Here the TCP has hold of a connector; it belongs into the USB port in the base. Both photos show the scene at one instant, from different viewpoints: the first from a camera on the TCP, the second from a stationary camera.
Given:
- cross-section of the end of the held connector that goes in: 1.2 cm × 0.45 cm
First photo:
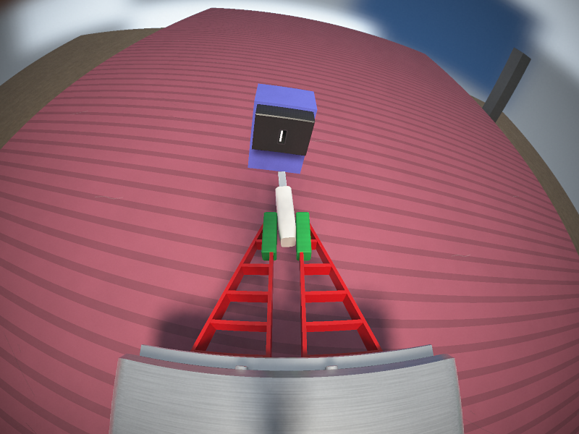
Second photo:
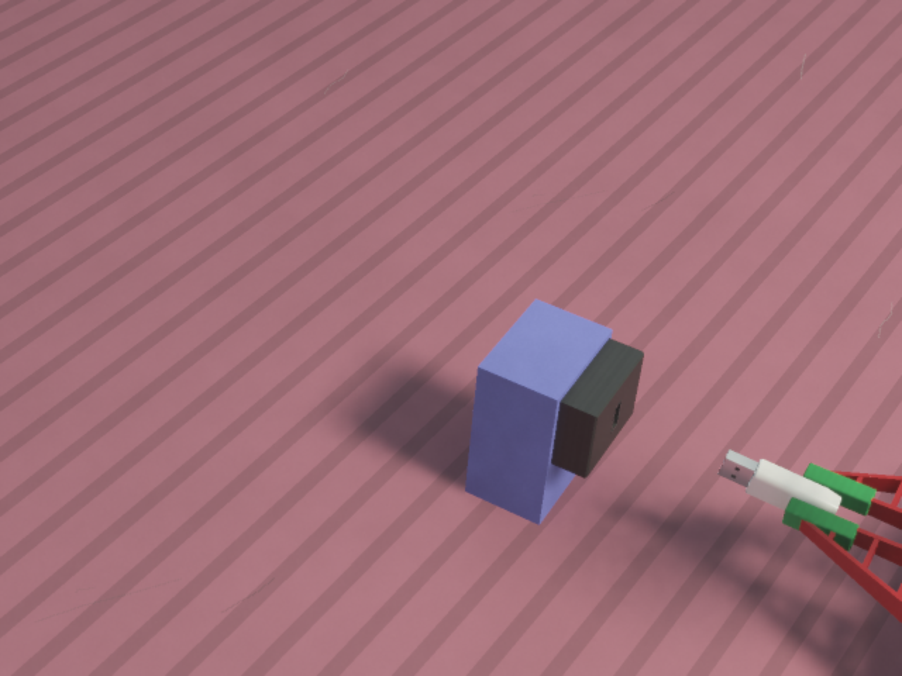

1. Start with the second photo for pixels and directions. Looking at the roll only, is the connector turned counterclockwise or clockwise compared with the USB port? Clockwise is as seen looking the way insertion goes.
counterclockwise
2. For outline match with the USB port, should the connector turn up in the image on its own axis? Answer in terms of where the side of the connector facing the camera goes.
yes
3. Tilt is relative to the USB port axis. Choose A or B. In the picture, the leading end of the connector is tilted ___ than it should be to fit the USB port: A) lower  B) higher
B
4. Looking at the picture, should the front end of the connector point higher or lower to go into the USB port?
lower
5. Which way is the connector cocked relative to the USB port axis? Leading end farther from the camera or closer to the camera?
closer
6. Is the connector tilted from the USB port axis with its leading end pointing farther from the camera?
no
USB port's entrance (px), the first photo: x=282, y=137
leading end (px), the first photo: x=281, y=177
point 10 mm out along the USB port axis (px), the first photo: x=282, y=144
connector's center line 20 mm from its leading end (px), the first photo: x=284, y=204
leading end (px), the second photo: x=723, y=461
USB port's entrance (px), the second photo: x=616, y=416
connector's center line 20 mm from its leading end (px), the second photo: x=772, y=484
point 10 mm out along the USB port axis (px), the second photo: x=639, y=426
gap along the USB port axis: 44.7 mm
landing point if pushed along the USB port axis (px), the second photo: x=616, y=416
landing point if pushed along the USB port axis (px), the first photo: x=282, y=137
